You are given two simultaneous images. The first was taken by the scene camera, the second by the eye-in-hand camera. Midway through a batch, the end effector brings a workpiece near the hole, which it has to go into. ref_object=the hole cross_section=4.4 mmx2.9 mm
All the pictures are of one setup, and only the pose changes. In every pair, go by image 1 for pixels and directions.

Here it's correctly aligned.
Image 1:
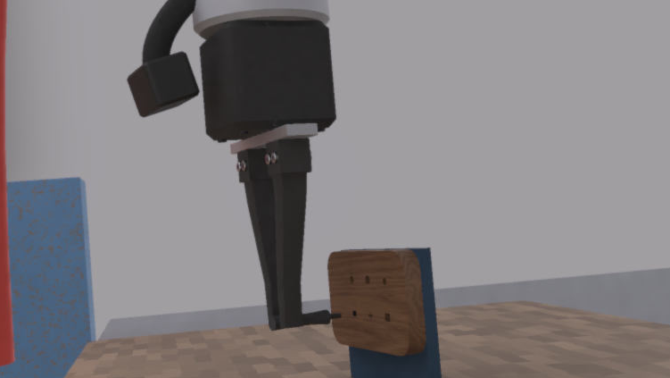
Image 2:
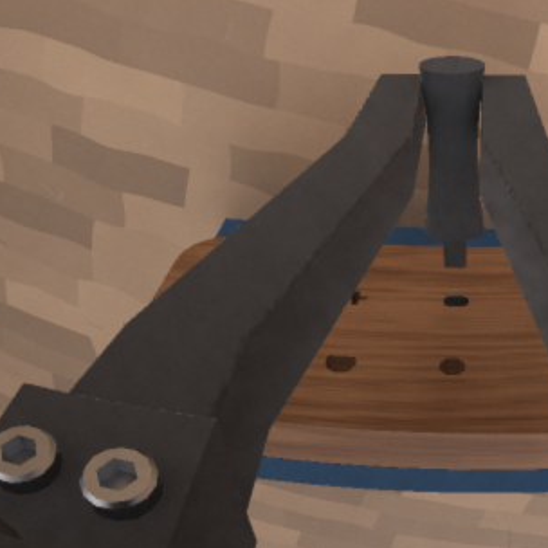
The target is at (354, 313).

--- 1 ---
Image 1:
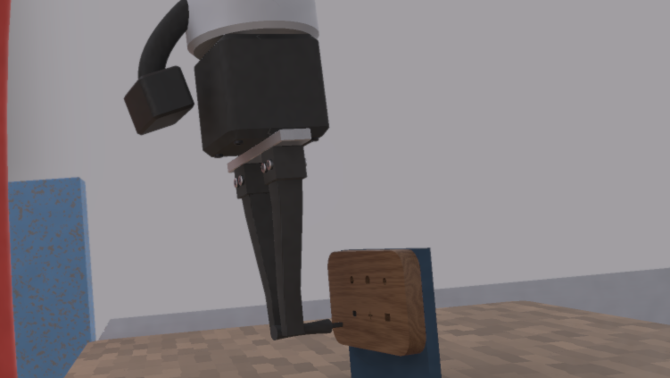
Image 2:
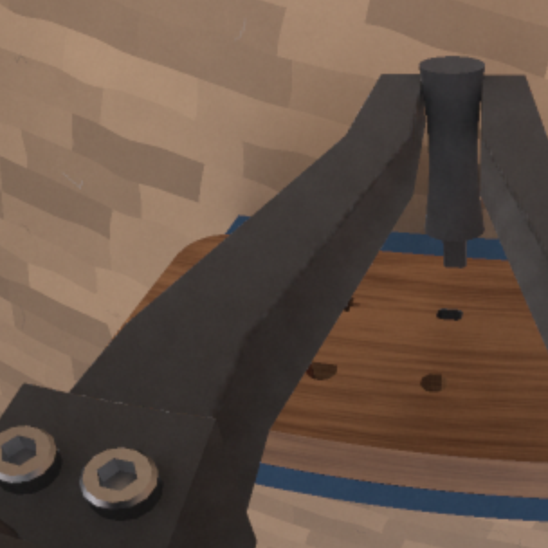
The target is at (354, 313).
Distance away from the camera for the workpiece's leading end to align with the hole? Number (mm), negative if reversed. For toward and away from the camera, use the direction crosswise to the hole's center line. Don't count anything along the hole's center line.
-1.0
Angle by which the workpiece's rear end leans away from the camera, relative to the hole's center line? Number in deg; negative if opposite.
0
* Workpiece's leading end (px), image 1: (341, 324)
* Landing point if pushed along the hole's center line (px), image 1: (354, 322)
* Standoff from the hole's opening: 8.0 mm

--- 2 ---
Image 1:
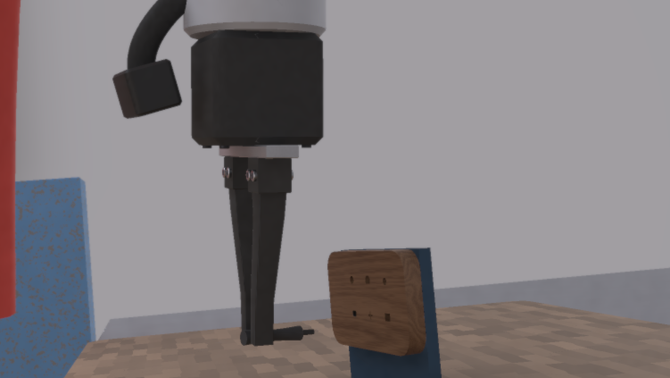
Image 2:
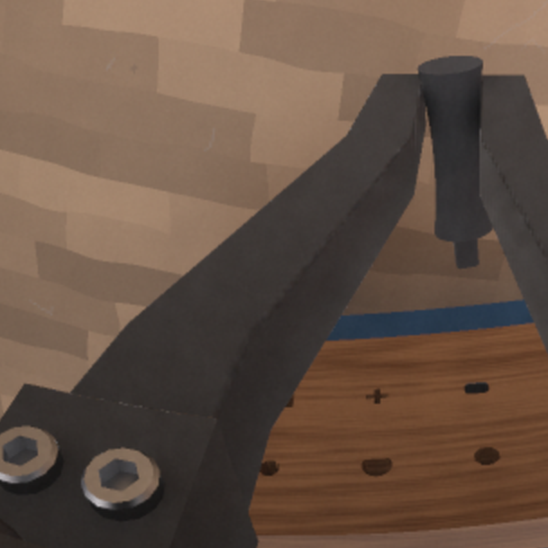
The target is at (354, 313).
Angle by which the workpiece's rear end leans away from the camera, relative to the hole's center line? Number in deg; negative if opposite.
-1
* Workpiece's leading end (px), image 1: (312, 331)
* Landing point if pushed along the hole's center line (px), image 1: (355, 326)
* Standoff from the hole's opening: 24.8 mm

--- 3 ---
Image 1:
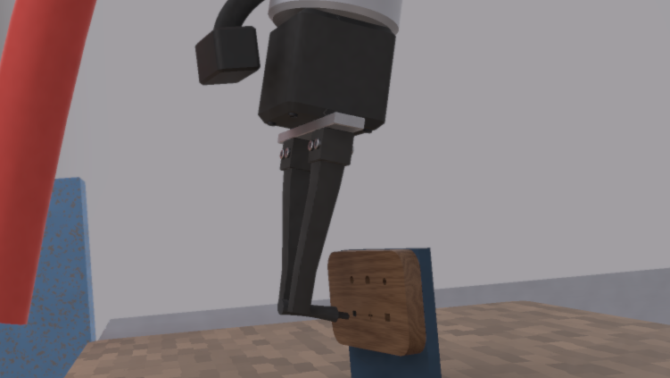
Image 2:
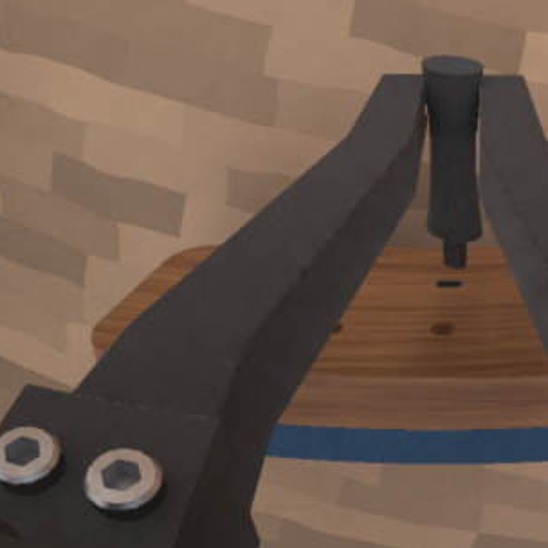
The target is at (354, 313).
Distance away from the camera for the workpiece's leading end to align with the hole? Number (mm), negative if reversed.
-1.3
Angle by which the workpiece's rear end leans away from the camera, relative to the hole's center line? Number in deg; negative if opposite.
1
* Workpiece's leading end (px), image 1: (348, 316)
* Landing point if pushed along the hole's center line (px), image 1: (353, 315)
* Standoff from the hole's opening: 3.4 mm

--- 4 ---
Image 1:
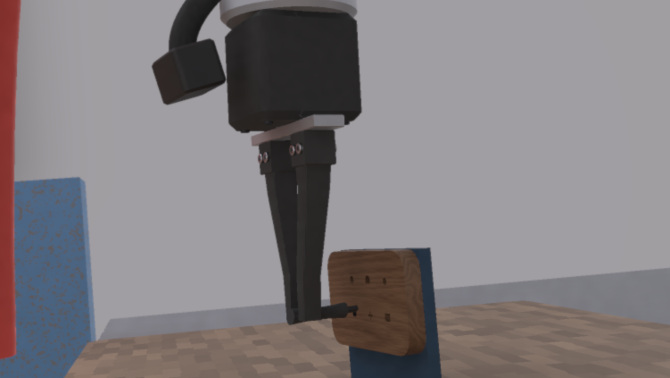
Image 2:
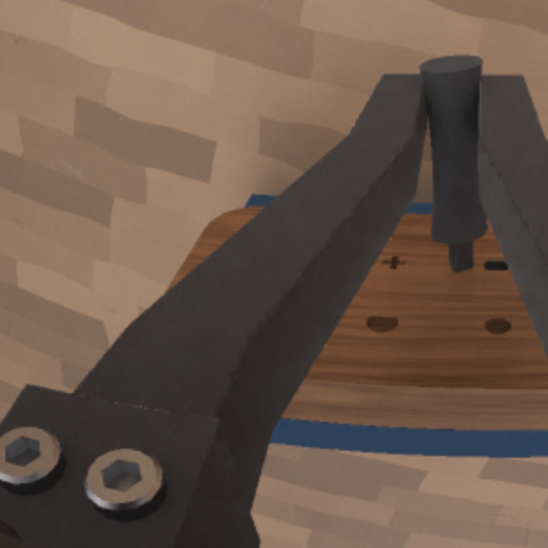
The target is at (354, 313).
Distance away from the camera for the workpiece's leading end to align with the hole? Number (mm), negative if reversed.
6.5
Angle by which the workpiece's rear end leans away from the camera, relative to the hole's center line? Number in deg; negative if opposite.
-3
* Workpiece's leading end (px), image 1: (356, 308)
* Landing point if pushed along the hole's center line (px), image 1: (359, 308)
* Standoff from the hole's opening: 1.6 mm
